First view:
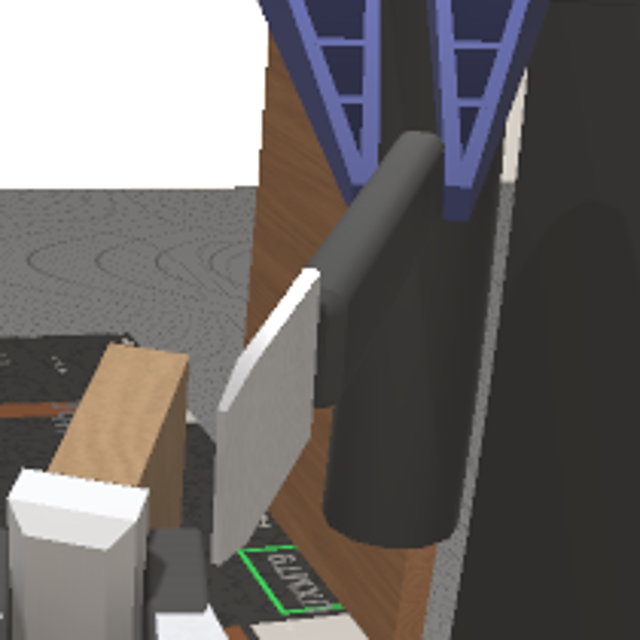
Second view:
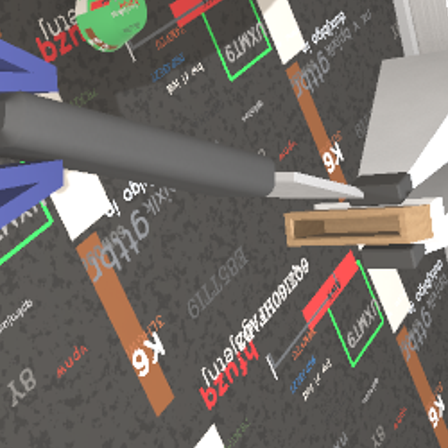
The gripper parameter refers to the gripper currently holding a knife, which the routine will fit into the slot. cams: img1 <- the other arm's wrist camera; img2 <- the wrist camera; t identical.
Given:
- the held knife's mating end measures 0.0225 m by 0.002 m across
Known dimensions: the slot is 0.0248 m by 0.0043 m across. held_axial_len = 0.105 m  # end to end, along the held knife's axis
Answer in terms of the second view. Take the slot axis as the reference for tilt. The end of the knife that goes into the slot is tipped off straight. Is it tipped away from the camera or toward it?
toward
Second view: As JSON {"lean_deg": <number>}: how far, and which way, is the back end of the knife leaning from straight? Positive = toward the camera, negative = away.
{"lean_deg": -6}
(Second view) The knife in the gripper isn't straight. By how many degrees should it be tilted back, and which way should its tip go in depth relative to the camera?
6°, tip away from the camera
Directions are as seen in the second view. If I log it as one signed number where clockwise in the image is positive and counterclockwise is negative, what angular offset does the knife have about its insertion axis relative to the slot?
3°
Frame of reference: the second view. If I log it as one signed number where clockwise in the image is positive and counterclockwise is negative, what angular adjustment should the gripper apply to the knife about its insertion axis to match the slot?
-3°
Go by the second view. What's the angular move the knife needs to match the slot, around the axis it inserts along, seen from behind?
3 degrees counterclockwise
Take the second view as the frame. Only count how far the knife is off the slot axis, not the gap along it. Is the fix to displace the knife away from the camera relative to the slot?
No
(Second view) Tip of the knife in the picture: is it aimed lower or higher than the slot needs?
lower
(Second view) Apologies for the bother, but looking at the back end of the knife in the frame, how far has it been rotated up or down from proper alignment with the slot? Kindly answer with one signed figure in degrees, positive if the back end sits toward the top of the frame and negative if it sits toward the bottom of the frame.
+8°
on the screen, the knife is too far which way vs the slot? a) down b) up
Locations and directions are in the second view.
b
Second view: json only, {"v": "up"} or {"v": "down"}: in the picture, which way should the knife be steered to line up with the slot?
{"v": "down"}
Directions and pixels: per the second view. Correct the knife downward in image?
Yes
